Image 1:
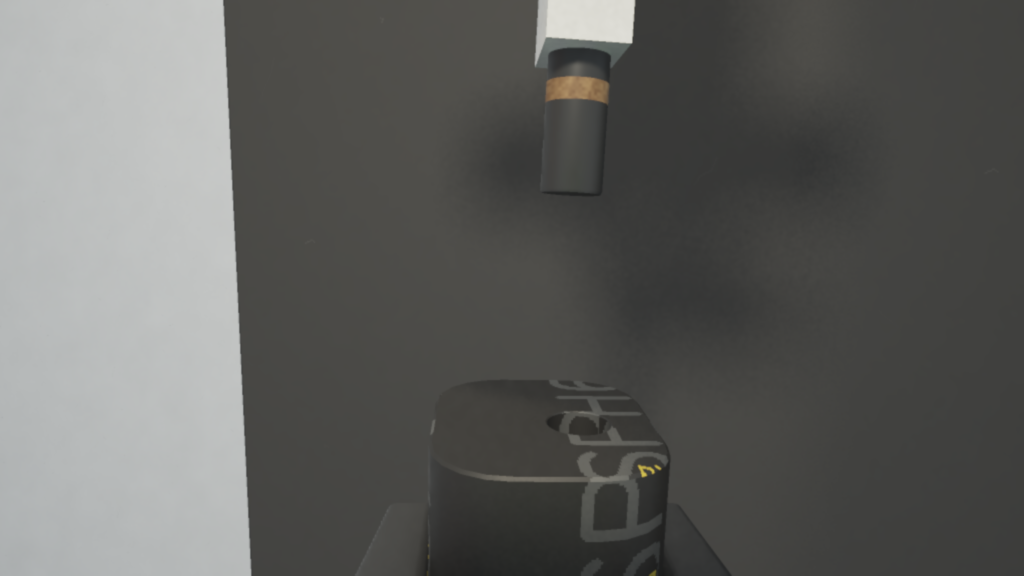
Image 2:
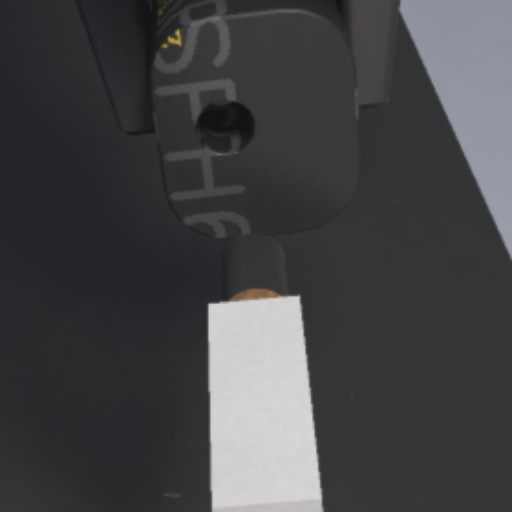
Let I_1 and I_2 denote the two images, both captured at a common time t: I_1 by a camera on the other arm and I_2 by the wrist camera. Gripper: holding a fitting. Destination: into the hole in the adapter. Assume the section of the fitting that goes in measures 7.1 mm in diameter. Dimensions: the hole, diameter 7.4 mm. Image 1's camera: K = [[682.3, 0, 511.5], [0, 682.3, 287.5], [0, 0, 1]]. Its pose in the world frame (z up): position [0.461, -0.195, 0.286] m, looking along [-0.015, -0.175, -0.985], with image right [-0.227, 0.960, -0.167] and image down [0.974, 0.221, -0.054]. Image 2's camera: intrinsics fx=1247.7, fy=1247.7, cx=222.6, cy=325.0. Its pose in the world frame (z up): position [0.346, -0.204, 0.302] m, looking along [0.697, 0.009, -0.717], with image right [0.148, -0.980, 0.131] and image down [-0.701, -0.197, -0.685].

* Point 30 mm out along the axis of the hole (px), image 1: [590, 159]
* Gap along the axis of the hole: 26 mm
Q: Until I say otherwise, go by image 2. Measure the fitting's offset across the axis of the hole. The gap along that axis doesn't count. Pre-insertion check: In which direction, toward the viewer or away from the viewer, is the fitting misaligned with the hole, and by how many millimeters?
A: Away from the viewer, 4 mm
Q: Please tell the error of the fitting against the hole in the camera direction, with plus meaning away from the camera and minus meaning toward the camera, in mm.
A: +4 mm
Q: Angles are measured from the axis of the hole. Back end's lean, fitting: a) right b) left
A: b
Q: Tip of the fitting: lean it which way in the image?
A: Left
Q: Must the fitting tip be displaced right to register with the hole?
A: No
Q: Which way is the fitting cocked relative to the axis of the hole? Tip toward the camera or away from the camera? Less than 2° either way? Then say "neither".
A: Toward
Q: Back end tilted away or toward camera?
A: away
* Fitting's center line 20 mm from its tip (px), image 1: [582, 15]
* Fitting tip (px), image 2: [253, 258]
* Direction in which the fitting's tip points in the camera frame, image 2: [-0.02, -0.64, 0.77]
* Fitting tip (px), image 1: [570, 193]
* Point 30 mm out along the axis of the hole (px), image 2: [238, 248]
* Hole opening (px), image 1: [578, 422]
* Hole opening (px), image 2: [225, 128]
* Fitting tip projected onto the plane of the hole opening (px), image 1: [561, 411]
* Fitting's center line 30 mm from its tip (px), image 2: [266, 452]
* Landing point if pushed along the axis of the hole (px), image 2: [240, 153]
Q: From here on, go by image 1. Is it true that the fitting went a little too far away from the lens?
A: Yes
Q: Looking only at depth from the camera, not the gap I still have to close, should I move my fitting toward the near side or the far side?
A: Toward the near side.
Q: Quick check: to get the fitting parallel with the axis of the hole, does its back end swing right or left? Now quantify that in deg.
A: Left, 1°
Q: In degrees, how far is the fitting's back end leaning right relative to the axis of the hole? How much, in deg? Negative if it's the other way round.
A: 1
